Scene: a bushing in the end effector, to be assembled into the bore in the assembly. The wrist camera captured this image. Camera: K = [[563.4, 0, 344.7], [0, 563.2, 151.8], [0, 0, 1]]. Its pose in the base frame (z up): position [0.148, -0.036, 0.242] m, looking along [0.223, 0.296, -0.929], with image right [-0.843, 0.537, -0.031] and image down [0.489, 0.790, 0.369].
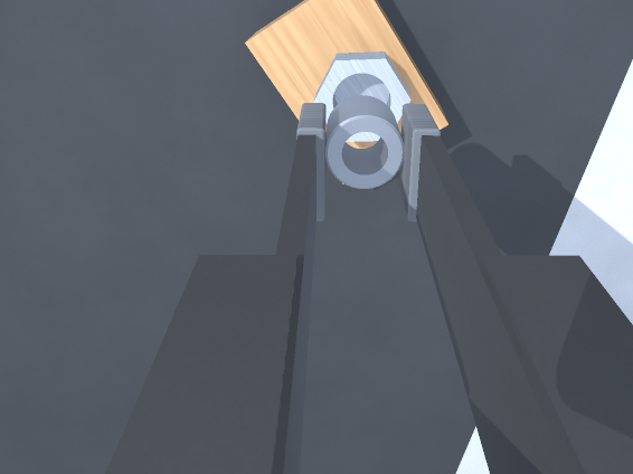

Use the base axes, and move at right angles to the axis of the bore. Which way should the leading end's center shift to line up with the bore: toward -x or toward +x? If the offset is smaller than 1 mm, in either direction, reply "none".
+x
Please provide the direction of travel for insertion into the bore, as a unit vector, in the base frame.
[0.00, 0.00, -1.00]
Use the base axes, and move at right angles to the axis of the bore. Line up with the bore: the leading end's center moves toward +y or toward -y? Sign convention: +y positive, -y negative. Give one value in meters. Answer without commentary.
0.003
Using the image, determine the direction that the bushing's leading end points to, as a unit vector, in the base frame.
[0.05, -0.01, -1.00]
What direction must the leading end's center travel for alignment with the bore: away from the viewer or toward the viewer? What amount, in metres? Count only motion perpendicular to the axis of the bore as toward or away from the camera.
Away, 0.004 m
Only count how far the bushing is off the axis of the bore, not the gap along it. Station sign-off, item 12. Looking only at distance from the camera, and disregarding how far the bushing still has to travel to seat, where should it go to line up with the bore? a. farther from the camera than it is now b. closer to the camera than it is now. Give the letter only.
a
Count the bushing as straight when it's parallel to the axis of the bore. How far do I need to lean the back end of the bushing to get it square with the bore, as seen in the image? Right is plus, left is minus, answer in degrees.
-3°
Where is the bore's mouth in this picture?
[361, 101]
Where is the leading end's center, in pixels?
[361, 129]
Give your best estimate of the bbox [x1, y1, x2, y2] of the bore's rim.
[332, 73, 390, 129]
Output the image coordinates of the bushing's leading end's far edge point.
[361, 162]
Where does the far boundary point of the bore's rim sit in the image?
[361, 129]
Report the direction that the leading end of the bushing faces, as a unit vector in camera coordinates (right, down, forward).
[-0.02, -0.36, 0.93]
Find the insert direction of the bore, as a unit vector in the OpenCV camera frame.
[0.03, -0.37, 0.93]
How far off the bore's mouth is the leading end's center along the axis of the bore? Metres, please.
0.042 m
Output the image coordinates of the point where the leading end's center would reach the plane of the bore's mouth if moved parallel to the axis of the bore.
[362, 92]
